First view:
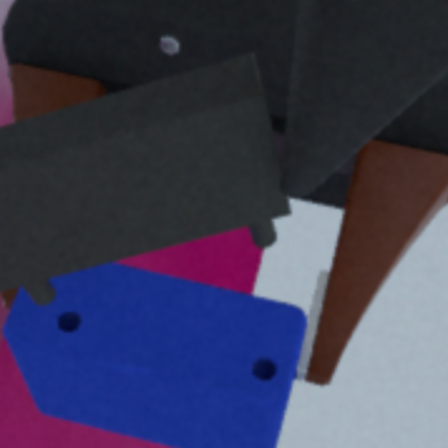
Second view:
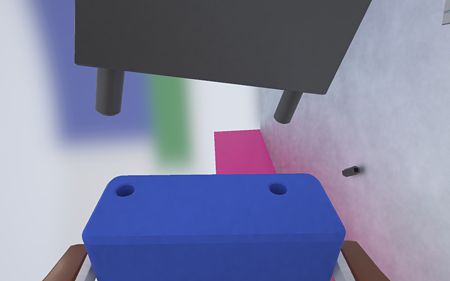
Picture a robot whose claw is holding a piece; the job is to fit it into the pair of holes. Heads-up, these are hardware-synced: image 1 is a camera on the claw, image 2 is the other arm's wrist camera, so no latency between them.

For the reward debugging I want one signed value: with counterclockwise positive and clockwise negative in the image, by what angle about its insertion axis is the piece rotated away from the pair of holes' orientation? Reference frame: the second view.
23°
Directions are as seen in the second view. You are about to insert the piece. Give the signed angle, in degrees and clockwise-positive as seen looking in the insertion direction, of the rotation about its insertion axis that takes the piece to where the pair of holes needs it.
+23°
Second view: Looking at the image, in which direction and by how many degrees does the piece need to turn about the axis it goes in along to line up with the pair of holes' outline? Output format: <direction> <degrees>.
clockwise 23
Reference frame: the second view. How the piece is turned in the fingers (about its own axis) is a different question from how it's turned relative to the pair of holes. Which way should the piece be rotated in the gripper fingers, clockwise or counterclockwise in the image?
Clockwise
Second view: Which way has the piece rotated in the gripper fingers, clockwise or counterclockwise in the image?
Counterclockwise
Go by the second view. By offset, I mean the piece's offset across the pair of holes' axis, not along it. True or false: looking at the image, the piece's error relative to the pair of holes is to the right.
True
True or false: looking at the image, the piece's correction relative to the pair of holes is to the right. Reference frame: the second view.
False
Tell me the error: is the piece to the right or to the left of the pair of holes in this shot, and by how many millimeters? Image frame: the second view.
To the right, 2.0 millimeters
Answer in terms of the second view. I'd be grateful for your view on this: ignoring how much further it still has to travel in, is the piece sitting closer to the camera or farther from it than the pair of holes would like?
closer
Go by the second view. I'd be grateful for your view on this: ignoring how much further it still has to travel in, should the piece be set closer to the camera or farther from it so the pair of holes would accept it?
farther
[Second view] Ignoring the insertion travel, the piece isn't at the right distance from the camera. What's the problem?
It's too close to the camera.
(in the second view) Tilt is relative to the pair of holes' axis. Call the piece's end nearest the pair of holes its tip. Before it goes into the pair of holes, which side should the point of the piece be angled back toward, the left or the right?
It should be angled back toward the right.
